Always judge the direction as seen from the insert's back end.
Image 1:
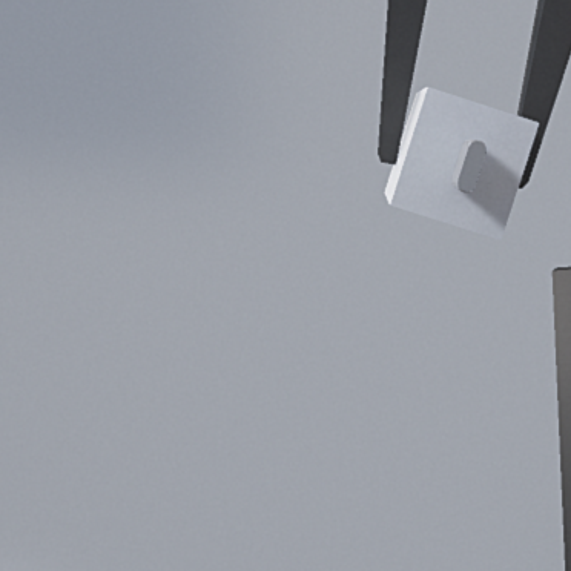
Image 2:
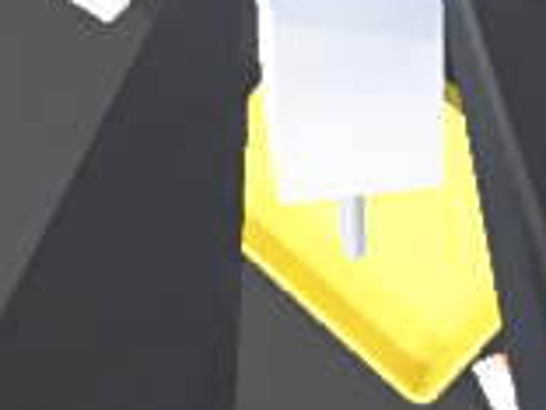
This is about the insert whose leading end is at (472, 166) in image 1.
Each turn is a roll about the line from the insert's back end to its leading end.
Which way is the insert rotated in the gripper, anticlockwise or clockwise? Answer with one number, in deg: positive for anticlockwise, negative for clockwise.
7
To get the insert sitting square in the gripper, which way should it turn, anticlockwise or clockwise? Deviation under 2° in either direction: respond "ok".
clockwise
